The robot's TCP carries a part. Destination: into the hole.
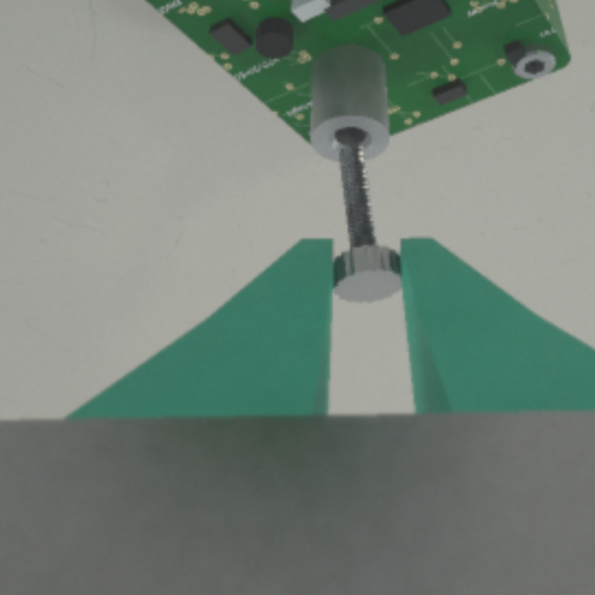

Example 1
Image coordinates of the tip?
[350, 150]
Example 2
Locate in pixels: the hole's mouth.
[350, 140]
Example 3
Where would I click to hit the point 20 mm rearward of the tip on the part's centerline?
[366, 267]
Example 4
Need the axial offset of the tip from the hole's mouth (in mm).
1.3 mm
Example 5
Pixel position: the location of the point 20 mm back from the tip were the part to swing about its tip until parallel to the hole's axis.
[354, 268]
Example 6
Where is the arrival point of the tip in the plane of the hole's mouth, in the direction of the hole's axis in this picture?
[350, 143]
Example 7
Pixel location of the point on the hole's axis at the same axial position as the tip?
[350, 147]
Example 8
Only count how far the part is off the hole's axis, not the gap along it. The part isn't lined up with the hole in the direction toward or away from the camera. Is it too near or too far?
Too far
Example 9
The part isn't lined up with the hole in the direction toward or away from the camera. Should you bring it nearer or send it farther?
Nearer
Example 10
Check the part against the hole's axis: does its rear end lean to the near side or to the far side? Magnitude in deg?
0°
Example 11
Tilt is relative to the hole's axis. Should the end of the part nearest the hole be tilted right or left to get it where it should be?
right
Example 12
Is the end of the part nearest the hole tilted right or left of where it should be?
left
